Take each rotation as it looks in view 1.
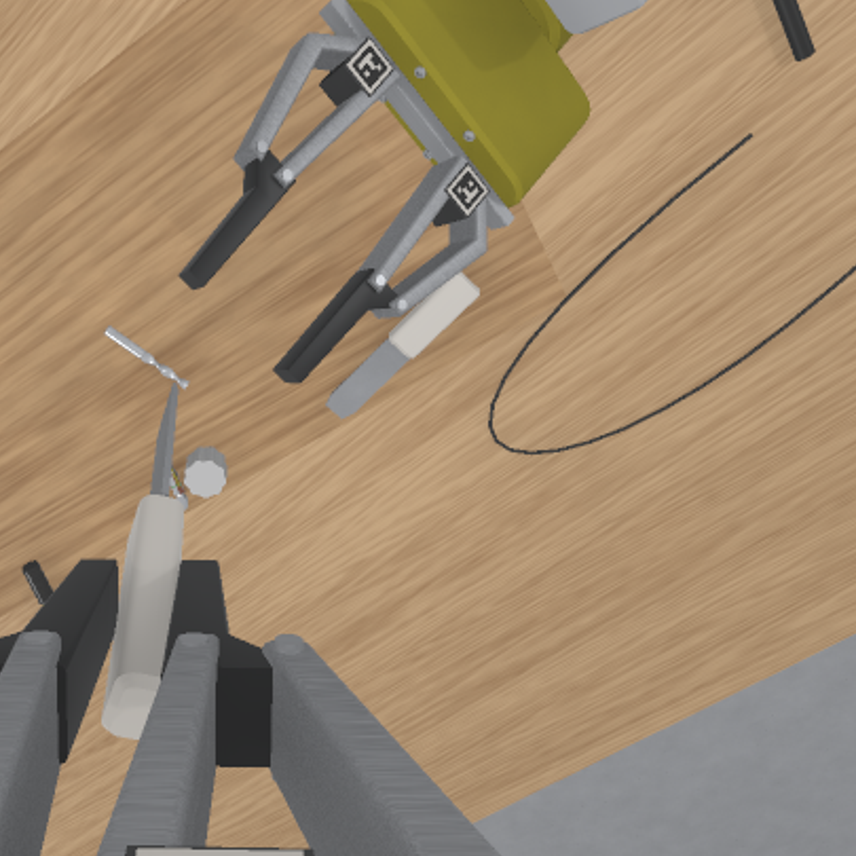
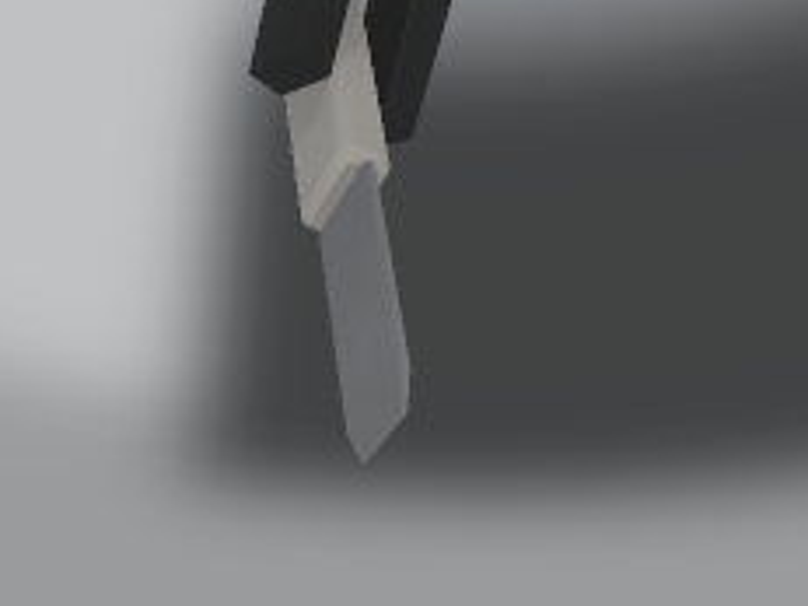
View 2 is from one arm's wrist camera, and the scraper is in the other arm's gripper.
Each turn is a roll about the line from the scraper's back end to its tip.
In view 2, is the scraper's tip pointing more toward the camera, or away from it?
toward
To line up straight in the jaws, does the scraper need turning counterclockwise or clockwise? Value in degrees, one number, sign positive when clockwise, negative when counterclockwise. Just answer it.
-16
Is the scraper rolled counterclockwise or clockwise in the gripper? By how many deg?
16 degrees clockwise
